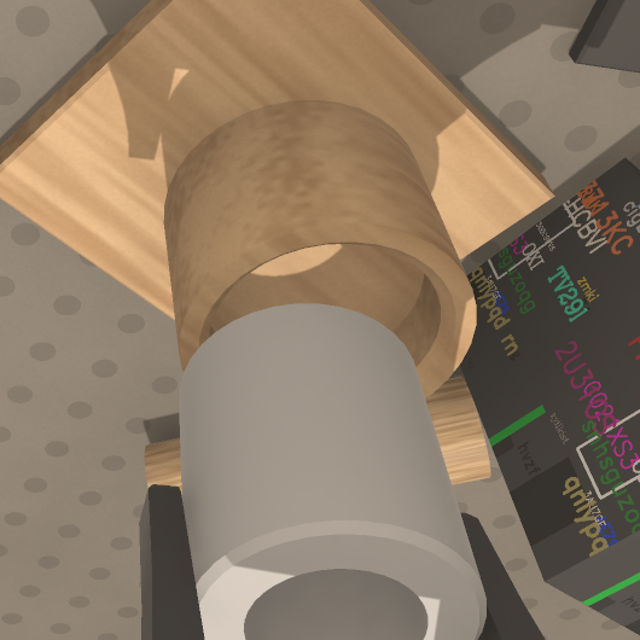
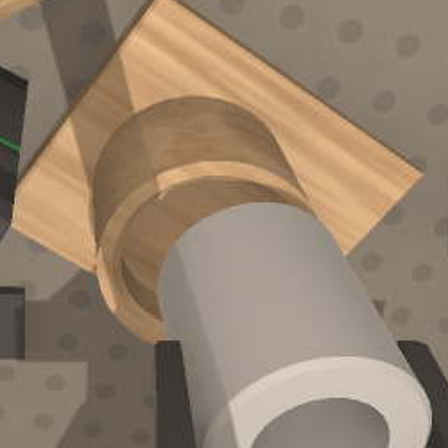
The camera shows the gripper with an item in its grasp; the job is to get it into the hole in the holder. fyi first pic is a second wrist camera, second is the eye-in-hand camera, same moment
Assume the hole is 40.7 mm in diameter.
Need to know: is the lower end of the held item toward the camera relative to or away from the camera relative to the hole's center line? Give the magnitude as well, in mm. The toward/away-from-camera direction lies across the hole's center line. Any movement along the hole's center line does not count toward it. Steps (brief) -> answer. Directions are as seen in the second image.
The second image: leading end at (248, 280), hole at (210, 263)
The first image: leading end at (297, 397), hole at (325, 340)
Let g be the gap along the axis, d the offset away from the second image's camera, and s the offset to the right in the second image
s ≈ 7.0 mm
In the second image it looks 5.5 mm out along the axis: 0.56 g + 0.83 d - 0.03 s = 5.5
In the first image it looks 8.1 mm out along the axis: 0.72 g - 0.69 d - 0.1 s = 8.1
Solving: g = 11.4 mm, d = -0.8 mm
Final answer: Toward, 0.8 mm
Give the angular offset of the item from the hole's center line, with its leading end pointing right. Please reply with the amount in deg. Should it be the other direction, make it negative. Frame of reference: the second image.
-3
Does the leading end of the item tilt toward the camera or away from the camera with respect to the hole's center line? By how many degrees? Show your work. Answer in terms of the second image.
If it were straight, the item would be seen about 35° from end-on
It's seen about 41° from end-on
Its rear end leans 41 - 35 = 6° away from the camera, so its leading end points toward the camera
Final answer: Toward, 6°
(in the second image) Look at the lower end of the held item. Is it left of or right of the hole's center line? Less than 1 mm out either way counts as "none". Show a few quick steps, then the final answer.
Leading end at (248, 280), hole at (210, 263)
Gap along the axis ≈ 11.5 mm
Pushed straight in, it lands at (239, 251)
Its miss has a component of 31.0 px right
Scale that way ≈ 4.45 px/mm
Offset = 31.0 / 4.45 = 7.0 mm
Final answer: Right
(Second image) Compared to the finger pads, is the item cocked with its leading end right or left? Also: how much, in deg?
Left, 5°
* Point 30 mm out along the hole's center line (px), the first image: (362, 476)
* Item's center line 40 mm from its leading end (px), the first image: (329, 591)
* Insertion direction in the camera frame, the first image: [-0.01, -0.65, 0.76]
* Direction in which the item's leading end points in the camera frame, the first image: [0.06, -0.58, 0.81]
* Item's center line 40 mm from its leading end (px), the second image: (308, 423)
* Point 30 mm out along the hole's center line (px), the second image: (233, 346)
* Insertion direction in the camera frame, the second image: [-0.03, -0.44, 0.90]
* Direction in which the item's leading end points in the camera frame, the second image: [-0.11, -0.50, 0.86]
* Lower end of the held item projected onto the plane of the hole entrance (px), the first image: (286, 349)
